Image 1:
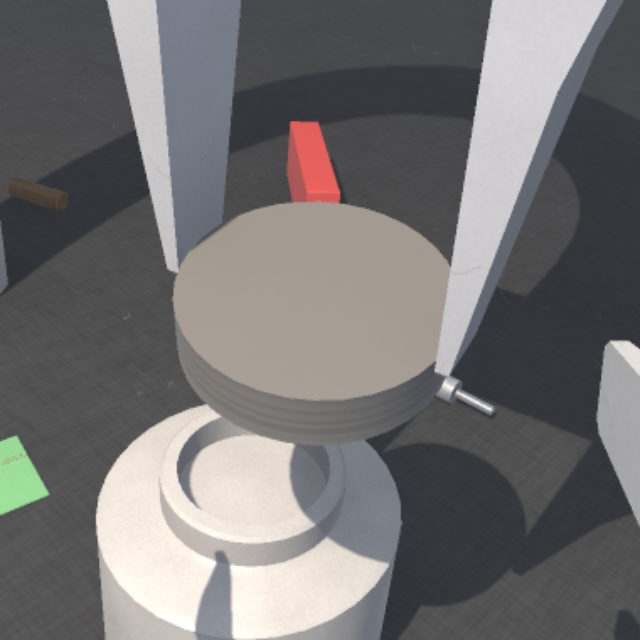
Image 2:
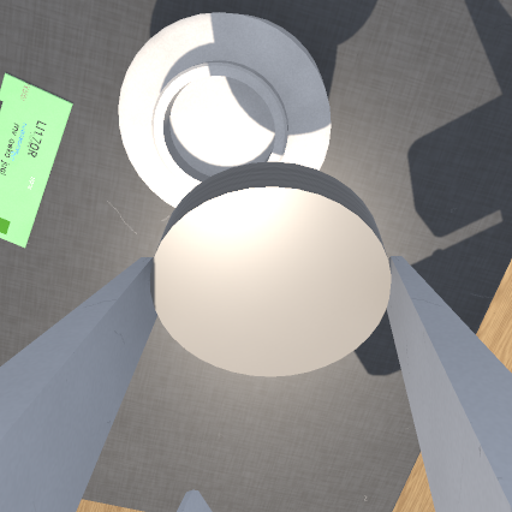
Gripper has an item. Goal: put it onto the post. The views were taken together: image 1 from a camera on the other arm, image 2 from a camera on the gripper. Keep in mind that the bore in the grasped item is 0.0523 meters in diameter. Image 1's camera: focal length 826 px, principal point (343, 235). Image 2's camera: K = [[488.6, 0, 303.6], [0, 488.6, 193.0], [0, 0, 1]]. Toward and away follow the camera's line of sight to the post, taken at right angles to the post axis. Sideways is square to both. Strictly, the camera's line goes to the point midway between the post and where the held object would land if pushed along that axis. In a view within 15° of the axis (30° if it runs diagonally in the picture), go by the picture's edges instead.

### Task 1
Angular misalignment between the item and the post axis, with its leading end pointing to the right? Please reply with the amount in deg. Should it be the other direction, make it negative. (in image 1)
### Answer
2.1

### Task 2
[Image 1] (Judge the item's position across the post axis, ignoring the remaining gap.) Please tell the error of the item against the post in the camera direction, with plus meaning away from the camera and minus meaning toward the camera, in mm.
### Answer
-28.1 mm

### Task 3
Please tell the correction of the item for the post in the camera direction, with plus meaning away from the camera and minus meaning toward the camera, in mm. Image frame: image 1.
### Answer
+28.1 mm

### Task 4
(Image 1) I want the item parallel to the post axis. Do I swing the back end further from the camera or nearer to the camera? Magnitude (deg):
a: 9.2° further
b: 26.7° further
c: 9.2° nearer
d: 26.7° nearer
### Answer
a

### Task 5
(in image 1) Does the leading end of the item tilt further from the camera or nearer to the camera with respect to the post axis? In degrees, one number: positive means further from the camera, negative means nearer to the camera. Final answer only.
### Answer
9.2
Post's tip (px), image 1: (254, 464)
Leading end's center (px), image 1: (316, 333)
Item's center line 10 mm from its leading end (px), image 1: (318, 298)
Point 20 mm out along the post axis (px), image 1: (257, 409)
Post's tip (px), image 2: (219, 132)
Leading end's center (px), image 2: (272, 260)
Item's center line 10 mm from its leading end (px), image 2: (272, 284)
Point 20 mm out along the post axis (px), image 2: (209, 145)
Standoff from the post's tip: 67.8 mm
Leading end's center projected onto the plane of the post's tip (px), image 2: (283, 180)
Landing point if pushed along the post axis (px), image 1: (294, 550)
